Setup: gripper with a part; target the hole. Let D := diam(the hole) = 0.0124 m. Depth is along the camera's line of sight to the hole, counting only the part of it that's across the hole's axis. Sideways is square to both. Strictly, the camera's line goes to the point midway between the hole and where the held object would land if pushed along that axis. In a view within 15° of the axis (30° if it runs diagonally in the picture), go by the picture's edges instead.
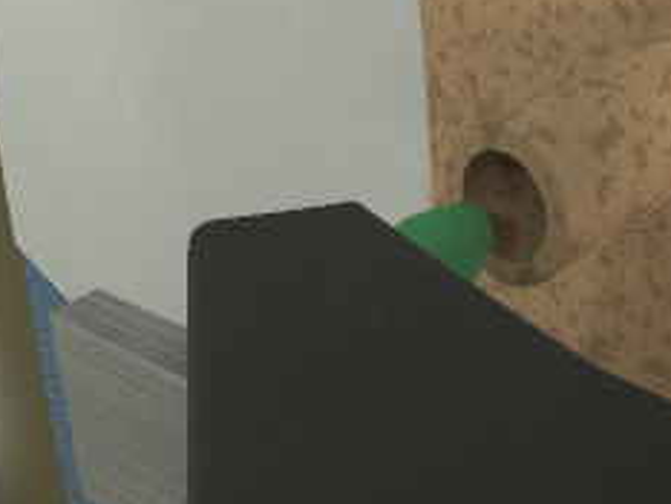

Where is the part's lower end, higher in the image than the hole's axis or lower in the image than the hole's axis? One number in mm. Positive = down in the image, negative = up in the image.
0.2
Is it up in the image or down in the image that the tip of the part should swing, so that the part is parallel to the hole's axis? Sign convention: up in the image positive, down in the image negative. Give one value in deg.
-12
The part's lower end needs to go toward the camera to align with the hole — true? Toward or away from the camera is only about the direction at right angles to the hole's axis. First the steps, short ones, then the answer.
Tip at (467, 227), hole at (502, 206)
Gap along the axis ≈ 2.3 mm
Pushed straight in, it lands at (484, 218)
Its miss has a component of 22.1 px away from the camera
Scale that way ≈ 6.03 px/mm
Offset = 22.1 / 6.03 = 3.7 mm
=> yes
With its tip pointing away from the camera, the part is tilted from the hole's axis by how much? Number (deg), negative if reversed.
14
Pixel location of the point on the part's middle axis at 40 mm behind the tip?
(167, 456)
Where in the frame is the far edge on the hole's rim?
(470, 223)
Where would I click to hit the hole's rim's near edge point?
(538, 187)
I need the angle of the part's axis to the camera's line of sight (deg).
44°
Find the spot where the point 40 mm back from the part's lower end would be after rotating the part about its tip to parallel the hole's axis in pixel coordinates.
(83, 378)
